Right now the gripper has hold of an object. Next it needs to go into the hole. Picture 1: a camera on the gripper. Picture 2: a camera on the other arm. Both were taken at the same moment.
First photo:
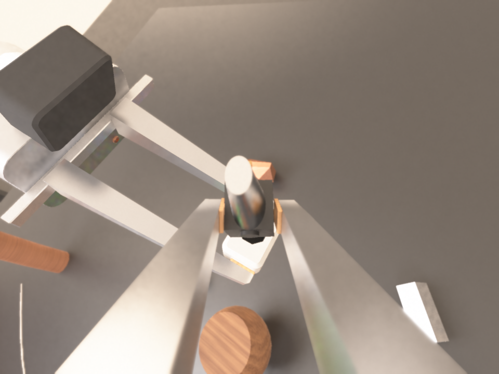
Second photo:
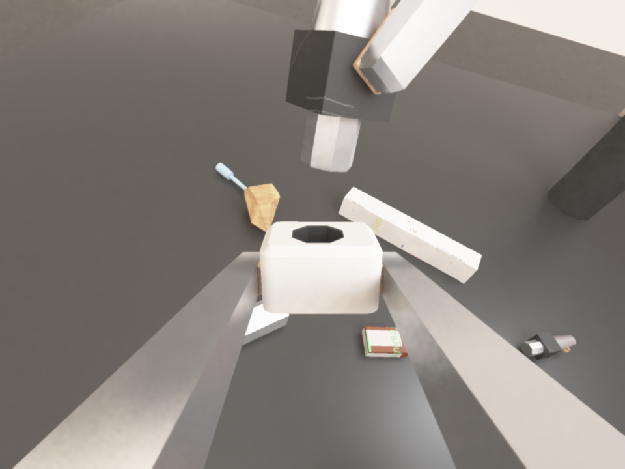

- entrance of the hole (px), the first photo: (253, 230)
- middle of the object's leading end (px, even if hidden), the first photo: (254, 221)
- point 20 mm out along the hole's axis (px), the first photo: (256, 217)
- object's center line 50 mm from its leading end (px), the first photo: (241, 184)
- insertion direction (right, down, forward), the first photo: [-0.06, 0.43, 0.90]
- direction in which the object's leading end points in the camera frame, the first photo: [0.09, 0.34, 0.94]
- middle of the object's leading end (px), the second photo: (326, 164)
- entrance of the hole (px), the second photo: (317, 233)
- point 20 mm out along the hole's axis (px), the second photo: (318, 160)
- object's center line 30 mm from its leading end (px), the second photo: (350, 33)
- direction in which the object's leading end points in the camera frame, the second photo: [-0.16, 0.89, 0.42]
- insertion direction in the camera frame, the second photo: [0.00, 0.94, 0.35]
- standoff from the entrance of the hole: 19 mm
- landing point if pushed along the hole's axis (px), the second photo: (325, 233)
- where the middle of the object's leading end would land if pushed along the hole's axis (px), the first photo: (251, 233)
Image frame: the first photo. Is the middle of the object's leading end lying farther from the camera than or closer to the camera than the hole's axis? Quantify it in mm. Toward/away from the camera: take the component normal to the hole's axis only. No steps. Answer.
closer, 2 mm
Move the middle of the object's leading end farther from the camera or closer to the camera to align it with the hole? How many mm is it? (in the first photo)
farther, 2 mm
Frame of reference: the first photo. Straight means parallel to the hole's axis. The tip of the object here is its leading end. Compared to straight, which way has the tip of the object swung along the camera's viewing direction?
Away from the camera
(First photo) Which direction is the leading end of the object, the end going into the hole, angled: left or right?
right
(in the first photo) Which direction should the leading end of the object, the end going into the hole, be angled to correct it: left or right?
left
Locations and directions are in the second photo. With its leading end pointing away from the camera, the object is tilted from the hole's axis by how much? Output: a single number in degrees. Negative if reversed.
+4
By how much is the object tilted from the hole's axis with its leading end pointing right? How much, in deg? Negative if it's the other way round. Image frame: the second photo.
-9
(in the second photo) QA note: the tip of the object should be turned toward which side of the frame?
Right
